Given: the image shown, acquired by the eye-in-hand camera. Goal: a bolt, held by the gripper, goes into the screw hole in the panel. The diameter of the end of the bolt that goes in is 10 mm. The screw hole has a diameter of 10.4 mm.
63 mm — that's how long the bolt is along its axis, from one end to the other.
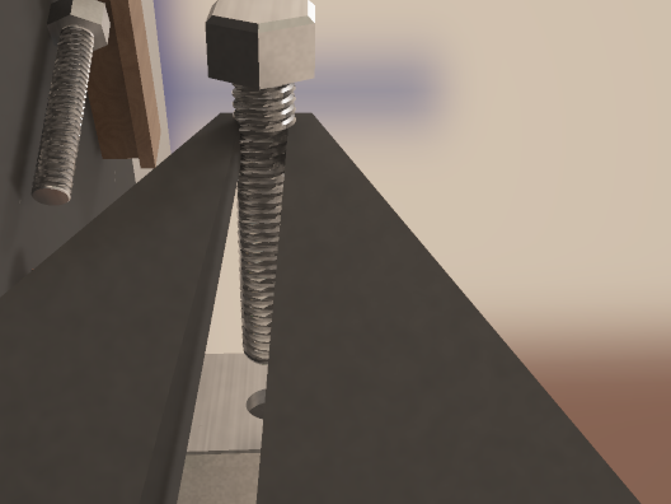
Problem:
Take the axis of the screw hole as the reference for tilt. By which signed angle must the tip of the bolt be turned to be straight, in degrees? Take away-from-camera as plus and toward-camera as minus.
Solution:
-11°

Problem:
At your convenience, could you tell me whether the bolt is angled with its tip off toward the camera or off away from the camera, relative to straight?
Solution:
Away

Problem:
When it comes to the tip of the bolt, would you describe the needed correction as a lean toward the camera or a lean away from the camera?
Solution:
Toward

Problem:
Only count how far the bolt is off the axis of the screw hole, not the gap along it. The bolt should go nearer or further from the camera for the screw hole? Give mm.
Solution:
Further, 0.7 mm.

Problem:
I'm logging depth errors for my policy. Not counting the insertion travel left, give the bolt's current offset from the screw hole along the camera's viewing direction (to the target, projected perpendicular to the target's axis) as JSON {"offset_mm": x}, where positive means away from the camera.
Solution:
{"offset_mm": -0.7}

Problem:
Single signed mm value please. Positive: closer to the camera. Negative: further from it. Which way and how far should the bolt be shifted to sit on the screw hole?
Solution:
-0.7
